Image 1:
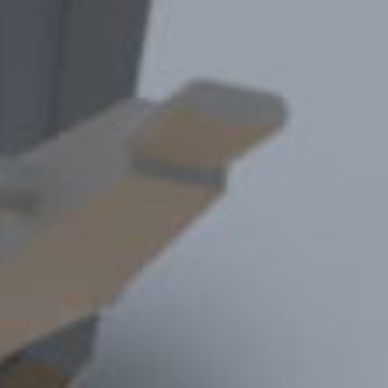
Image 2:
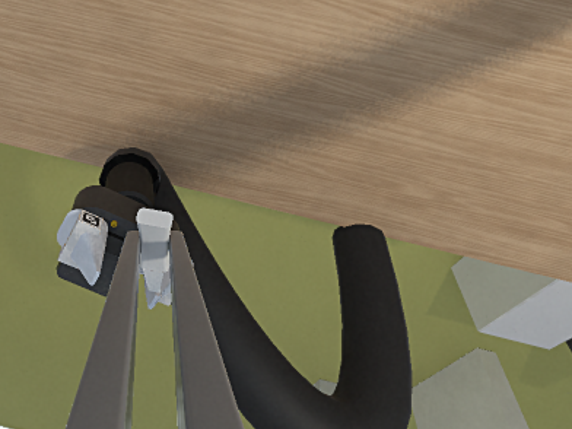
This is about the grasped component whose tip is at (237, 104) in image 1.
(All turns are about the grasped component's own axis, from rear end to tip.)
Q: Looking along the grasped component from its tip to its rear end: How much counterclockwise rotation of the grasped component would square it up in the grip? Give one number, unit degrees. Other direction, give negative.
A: -11
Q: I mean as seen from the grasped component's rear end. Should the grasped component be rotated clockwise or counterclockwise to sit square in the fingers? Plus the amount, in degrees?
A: 11 degrees counterclockwise
